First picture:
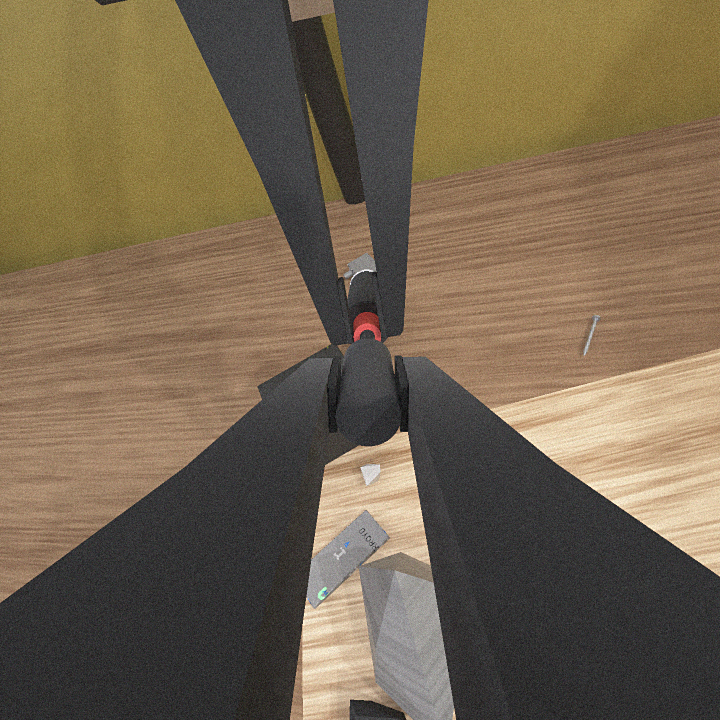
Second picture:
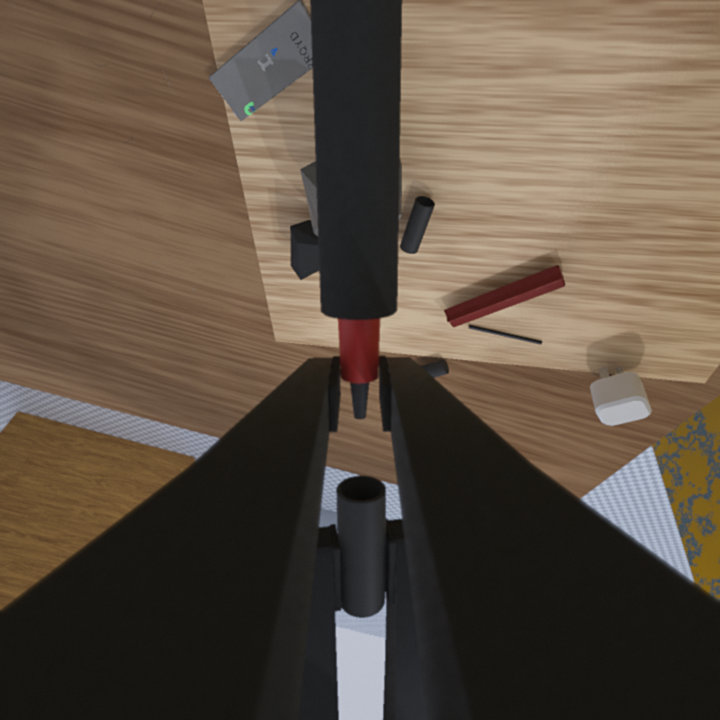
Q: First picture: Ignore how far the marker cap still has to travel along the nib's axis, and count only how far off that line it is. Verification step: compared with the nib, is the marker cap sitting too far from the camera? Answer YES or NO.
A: NO
